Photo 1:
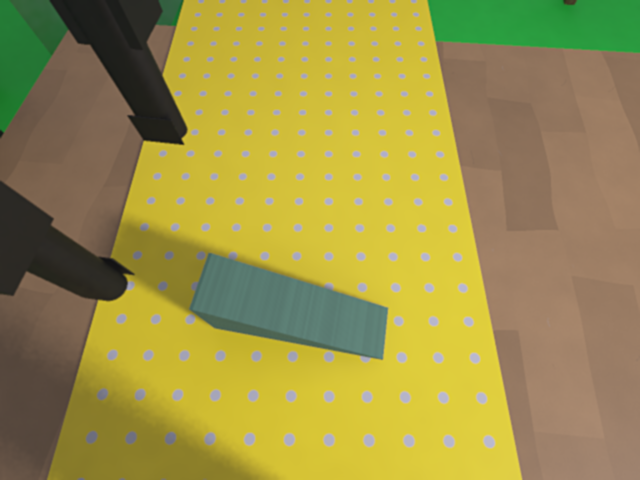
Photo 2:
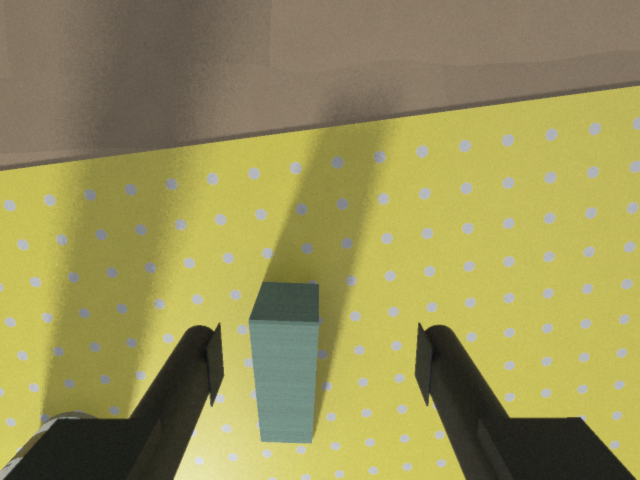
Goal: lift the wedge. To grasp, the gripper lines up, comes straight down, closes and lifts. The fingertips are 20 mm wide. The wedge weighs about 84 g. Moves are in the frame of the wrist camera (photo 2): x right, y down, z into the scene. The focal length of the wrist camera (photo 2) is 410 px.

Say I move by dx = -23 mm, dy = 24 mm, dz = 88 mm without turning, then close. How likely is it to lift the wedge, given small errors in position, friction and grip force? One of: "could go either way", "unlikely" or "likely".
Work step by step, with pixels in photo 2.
Open fingertips: [217, 350] and [336, 350]
Their height above the table: 21 mm
Way in: clear.
The fingers overlap it by 19 mm from their tips.
Width at the pads: 32 mm
Once gripped, the pads press on it head-on.
Weight: about 84 g
Center of mass: [287, 356], 7 mm horizontally from the middle of where it's gripped
The pads can hold that.
Answer: likely

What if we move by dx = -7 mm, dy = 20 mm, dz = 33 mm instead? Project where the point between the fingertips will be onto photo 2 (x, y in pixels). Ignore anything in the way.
[301, 376]

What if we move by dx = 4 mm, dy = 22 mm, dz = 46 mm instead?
[327, 371]

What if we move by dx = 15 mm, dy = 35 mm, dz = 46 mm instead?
[352, 400]

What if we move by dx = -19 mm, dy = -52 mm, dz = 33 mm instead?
[274, 204]

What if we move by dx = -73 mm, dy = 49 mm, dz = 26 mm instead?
[136, 453]

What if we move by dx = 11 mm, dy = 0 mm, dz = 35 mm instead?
[346, 327]

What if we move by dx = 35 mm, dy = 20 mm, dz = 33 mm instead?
[403, 375]

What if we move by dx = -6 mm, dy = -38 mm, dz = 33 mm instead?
[305, 236]
